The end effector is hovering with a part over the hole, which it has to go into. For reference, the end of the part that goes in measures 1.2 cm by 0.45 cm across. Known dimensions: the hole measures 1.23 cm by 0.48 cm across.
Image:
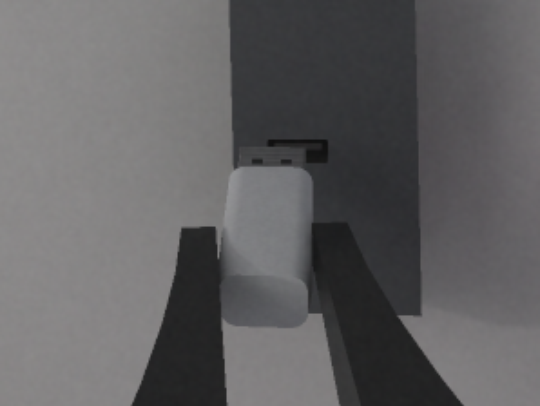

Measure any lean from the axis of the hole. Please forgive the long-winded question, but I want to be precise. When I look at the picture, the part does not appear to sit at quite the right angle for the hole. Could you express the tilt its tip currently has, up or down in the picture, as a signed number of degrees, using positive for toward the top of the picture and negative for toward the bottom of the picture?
+18°

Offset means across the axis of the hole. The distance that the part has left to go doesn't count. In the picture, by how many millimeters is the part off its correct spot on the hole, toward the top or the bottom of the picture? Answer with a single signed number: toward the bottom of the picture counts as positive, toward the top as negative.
-3 mm

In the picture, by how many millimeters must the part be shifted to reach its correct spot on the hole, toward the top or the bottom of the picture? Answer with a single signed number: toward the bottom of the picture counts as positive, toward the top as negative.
+3 mm

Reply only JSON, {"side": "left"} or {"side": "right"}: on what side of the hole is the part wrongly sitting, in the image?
{"side": "left"}

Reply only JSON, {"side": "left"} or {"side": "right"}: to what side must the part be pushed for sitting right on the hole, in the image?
{"side": "right"}

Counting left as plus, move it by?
-4 mm
